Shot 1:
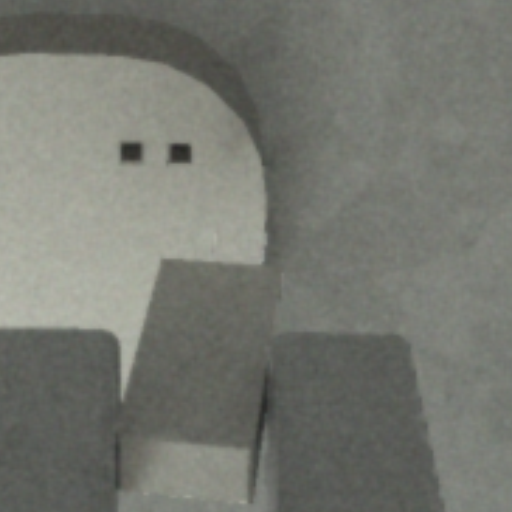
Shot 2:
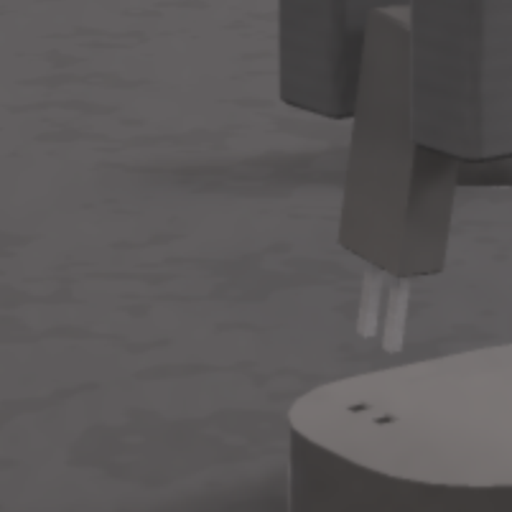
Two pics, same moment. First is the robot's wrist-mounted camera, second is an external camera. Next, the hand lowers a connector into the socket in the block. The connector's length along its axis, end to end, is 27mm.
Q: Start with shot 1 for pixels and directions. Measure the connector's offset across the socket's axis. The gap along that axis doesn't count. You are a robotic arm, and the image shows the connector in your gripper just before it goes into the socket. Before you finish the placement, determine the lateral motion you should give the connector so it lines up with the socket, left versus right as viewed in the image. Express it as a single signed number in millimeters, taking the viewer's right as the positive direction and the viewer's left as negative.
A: -5.6 mm

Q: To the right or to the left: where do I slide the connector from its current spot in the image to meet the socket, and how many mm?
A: To the left, 5.6 mm

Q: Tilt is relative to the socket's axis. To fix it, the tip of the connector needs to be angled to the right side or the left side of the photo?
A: It needs to be angled to the left side.

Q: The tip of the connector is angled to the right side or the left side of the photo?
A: It is angled to the right side.

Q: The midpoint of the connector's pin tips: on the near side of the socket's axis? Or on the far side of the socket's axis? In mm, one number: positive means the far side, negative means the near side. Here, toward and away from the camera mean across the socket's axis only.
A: +4.7

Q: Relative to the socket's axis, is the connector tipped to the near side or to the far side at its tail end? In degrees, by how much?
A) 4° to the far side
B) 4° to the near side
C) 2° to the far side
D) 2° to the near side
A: A

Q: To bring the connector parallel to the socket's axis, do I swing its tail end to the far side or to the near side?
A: near side
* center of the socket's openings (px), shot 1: x=155, y=154
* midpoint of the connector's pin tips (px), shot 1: x=232, y=236
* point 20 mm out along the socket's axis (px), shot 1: x=144, y=287
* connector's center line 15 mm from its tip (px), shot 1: x=207, y=356
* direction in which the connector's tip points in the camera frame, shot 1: [0.23, -0.54, 0.81]
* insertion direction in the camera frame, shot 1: [0.12, -0.48, 0.87]
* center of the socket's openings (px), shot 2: x=370, y=412
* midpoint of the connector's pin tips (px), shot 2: x=378, y=341
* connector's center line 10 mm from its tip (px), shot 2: x=394, y=222
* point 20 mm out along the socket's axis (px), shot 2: x=371, y=161
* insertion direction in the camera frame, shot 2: [-0.03, 0.97, 0.24]
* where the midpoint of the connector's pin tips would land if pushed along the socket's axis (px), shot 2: x=378, y=382
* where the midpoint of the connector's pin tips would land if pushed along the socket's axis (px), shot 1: x=232, y=215

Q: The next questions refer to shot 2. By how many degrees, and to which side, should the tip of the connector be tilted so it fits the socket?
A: 7° to the right
